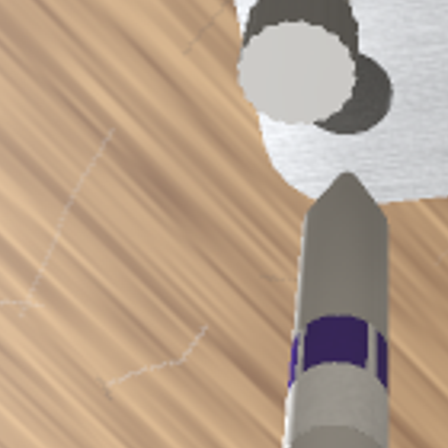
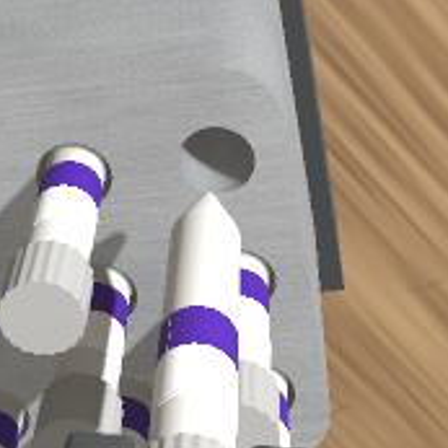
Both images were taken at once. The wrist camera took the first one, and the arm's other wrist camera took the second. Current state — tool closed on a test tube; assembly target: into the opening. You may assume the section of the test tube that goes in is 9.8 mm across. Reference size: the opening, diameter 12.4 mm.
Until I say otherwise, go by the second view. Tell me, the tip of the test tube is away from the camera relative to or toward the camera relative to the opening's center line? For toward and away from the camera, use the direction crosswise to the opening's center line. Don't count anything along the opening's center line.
toward
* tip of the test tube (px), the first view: [347, 180]
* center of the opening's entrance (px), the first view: [344, 93]
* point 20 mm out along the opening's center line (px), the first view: [338, 191]
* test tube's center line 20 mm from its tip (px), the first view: [342, 298]
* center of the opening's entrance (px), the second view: [216, 160]
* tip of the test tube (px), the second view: [208, 199]
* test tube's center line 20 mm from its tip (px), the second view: [201, 293]
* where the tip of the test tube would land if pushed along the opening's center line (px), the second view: [210, 145]
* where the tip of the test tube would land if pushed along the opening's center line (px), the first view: [351, 112]
